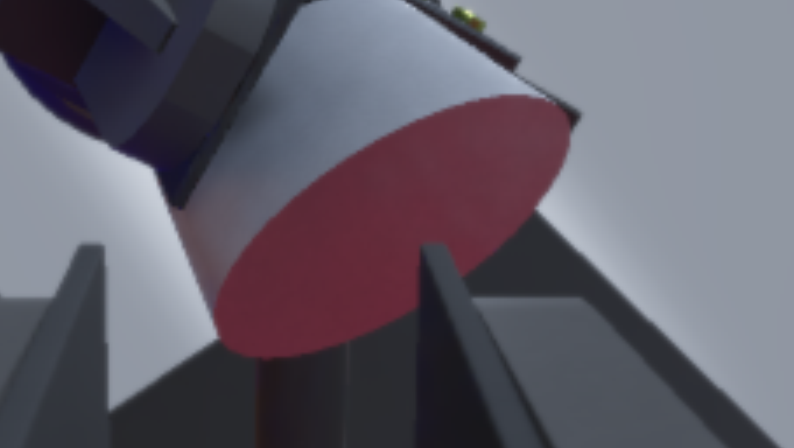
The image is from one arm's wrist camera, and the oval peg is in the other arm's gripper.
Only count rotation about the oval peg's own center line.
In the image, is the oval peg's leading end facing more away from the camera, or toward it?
toward
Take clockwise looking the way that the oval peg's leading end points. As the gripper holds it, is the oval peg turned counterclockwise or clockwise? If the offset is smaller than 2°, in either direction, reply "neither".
counterclockwise
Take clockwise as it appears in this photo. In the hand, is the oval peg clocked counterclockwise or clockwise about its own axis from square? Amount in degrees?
clockwise, 28.6°
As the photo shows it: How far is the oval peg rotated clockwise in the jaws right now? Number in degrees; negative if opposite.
28.6
